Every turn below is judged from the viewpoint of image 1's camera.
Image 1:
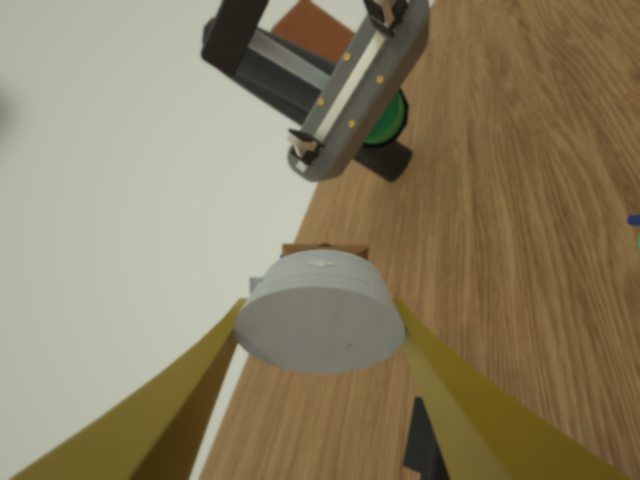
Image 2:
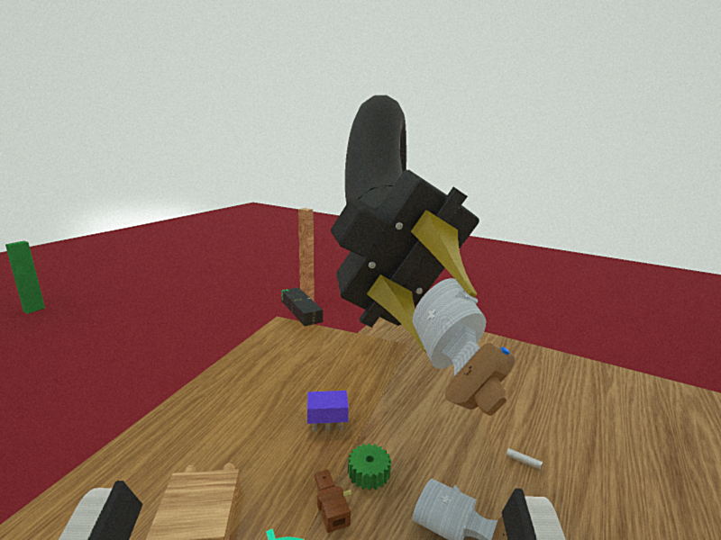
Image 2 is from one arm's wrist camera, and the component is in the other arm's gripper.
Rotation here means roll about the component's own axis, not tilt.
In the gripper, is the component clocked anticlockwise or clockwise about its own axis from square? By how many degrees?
0°

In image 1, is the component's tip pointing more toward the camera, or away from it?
away

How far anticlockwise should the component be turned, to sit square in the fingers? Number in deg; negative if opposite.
0
